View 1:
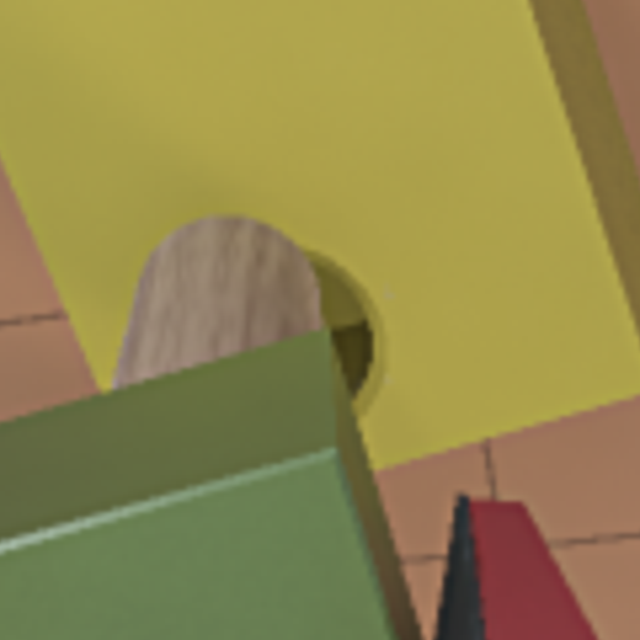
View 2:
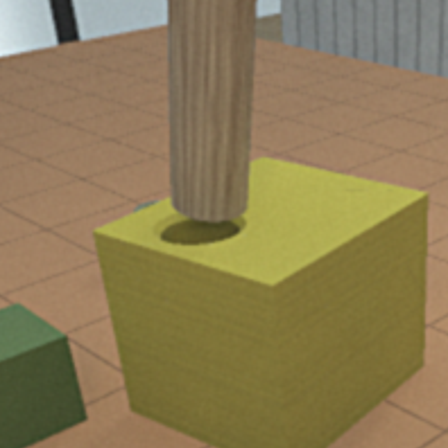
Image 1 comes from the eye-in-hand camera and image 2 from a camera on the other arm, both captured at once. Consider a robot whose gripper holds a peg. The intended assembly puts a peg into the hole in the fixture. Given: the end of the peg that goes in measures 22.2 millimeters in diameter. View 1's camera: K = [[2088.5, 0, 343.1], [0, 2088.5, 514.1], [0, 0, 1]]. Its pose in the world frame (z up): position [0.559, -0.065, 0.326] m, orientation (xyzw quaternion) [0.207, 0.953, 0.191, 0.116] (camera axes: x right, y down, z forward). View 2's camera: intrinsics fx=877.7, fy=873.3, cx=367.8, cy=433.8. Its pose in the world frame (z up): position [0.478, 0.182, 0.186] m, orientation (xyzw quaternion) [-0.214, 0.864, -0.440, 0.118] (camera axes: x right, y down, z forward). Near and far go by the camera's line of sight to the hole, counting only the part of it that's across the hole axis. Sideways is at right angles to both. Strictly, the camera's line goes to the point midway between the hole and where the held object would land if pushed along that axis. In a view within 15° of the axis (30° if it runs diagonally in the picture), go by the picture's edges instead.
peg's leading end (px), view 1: (228,305)
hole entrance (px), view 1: (279,348)
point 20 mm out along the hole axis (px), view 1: (249,408)
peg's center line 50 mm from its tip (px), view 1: (215,441)
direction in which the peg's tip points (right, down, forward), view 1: [-0.03, -0.36, 0.93]
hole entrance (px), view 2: (199,226)
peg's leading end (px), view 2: (209,202)
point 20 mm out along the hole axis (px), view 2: (190,156)
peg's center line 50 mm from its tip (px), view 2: (212,22)
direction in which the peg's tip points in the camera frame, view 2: [-0.13, 0.74, 0.66]
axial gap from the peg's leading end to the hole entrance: 4 mm
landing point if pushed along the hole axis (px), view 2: (211,215)
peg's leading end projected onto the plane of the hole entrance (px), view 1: (234,295)
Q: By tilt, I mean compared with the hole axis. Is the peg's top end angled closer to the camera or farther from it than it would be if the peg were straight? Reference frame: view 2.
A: It's angled closer to the camera.
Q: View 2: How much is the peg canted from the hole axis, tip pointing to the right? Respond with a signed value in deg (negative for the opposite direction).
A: -7
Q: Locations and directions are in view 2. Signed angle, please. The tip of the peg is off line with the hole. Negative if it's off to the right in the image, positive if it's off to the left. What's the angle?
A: 7°
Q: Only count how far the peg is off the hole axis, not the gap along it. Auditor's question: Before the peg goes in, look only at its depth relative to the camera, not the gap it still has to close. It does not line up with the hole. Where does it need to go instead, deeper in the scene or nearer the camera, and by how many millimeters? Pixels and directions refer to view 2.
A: Nearer the camera, 8 mm
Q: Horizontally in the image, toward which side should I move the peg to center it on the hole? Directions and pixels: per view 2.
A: The left.
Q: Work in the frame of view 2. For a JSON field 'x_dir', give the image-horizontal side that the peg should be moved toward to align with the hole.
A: left
